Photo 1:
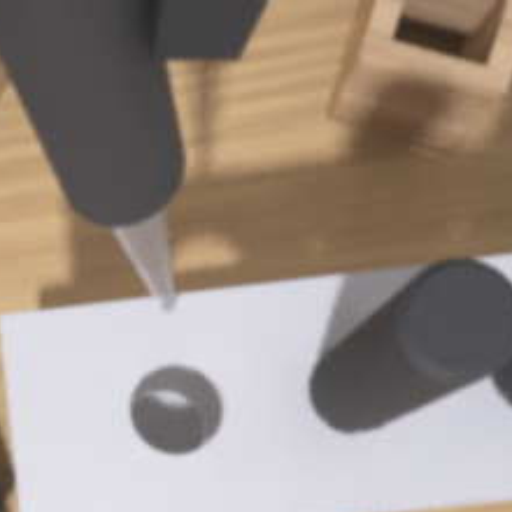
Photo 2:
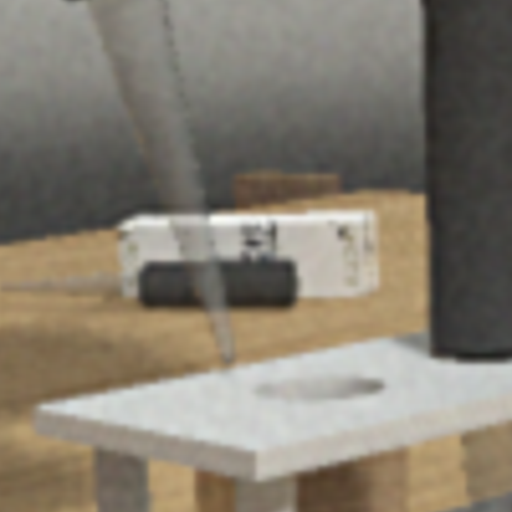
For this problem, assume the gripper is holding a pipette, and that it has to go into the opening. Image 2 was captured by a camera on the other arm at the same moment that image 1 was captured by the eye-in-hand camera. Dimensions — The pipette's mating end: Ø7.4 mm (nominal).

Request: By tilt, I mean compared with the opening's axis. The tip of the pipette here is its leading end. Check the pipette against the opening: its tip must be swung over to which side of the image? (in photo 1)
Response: Left

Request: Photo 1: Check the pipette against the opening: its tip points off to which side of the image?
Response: Right

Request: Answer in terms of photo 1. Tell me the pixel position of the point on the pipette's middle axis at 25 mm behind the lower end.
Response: [141, 225]

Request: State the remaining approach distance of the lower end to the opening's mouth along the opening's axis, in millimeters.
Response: 1 mm

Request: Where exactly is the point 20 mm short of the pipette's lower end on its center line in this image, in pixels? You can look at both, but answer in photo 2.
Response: [172, 160]

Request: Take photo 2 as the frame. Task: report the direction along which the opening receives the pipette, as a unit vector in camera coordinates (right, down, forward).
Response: [0.05, 0.97, 0.24]

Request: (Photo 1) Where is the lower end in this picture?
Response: [168, 309]

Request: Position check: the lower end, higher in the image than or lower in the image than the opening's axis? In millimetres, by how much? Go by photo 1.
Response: 13 mm higher

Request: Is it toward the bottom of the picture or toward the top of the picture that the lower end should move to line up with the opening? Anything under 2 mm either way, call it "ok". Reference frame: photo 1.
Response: Down

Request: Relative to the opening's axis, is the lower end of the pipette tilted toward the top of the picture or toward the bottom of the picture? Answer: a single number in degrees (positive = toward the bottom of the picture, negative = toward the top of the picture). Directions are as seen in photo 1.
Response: +6.4

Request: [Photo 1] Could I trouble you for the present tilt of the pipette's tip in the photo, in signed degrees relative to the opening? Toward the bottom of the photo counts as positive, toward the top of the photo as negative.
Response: +6.4°

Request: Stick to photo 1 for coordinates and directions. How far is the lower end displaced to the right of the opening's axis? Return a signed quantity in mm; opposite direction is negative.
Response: -1

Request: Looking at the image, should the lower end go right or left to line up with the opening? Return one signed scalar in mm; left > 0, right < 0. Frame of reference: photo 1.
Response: -1

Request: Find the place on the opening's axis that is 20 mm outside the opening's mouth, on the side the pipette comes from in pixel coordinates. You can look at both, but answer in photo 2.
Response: [311, 170]

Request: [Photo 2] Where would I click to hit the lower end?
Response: [230, 360]

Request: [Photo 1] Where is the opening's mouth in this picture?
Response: [176, 408]

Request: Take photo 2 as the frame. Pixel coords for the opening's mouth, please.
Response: [318, 388]

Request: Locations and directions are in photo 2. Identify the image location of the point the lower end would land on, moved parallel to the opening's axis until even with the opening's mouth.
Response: [231, 373]

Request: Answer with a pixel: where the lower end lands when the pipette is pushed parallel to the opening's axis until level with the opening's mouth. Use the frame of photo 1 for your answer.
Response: [168, 312]
